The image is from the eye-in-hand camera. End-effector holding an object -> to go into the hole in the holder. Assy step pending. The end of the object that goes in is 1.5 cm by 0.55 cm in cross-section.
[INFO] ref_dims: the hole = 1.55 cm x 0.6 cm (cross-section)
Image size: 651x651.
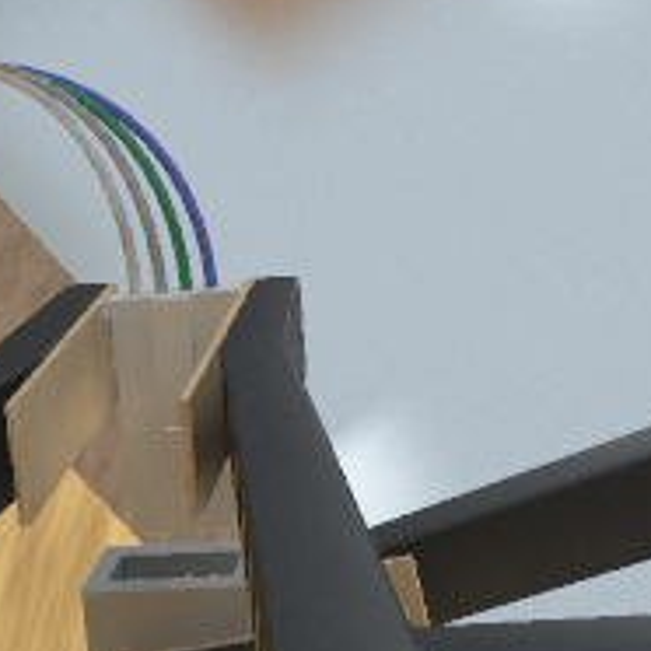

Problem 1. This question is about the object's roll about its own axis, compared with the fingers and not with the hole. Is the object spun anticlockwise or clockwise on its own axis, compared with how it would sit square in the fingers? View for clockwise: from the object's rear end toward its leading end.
Anticlockwise
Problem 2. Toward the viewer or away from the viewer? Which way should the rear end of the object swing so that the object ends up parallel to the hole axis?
Toward
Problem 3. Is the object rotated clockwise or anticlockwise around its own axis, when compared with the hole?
Anticlockwise
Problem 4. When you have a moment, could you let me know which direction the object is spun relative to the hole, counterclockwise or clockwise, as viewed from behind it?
Counterclockwise
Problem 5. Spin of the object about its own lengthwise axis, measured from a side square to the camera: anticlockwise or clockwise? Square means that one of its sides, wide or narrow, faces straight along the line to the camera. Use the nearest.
Clockwise
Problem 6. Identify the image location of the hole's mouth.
(175, 565)
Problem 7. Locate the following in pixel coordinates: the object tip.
(197, 523)
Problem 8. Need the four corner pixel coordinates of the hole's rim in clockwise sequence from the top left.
(121, 555), (242, 550), (232, 575), (106, 580)
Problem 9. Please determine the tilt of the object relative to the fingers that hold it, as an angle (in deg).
99 deg
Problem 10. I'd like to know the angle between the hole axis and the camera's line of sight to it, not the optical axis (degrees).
62 deg
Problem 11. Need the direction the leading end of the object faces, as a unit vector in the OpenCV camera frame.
[0.08, 0.99, 0.08]
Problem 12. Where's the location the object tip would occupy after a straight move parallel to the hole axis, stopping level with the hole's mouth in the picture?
(201, 568)
